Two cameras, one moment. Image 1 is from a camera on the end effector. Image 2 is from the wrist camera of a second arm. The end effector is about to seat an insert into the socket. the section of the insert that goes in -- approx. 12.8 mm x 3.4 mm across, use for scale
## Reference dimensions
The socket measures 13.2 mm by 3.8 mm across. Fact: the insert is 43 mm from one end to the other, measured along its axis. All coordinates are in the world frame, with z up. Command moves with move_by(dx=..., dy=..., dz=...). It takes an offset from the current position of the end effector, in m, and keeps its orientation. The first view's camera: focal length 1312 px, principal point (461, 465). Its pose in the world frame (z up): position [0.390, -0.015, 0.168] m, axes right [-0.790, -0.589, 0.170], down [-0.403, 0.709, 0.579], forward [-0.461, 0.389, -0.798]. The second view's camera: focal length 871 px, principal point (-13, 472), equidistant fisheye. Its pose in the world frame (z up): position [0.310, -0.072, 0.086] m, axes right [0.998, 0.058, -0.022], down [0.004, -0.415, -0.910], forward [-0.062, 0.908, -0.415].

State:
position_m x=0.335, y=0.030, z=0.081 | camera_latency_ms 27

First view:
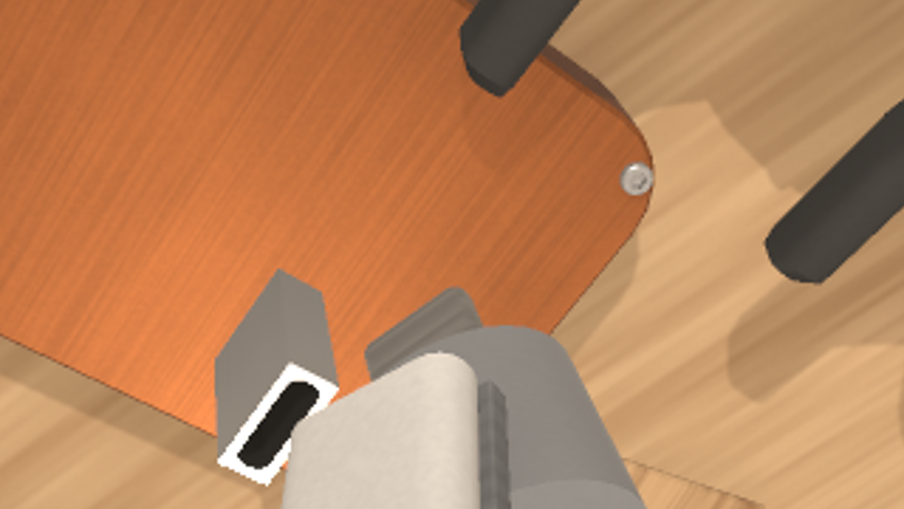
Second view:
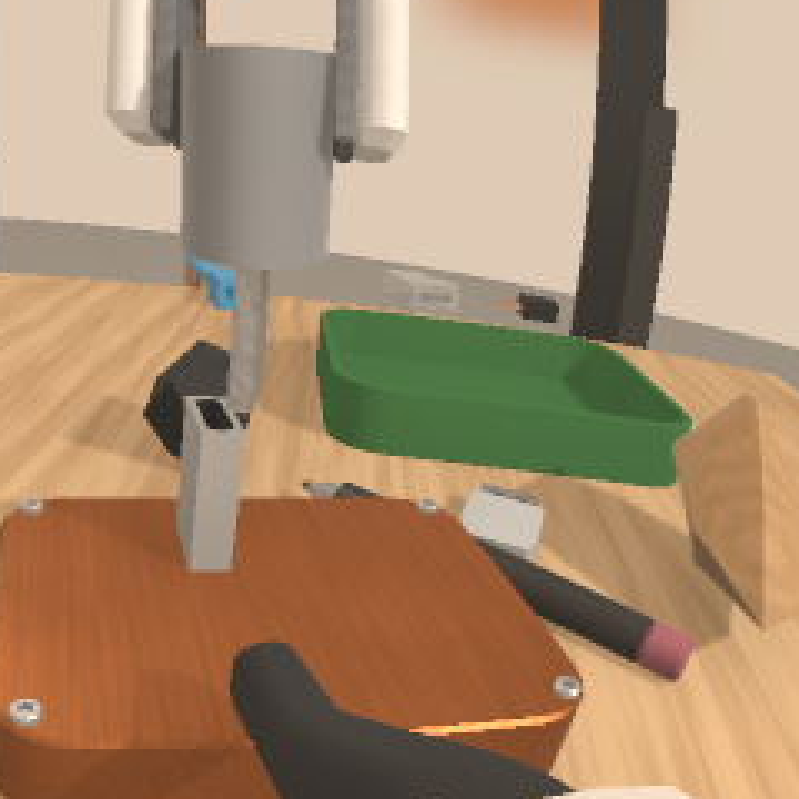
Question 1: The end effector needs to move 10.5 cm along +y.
move_by(dx=0.000, dy=0.105, dz=0.000)
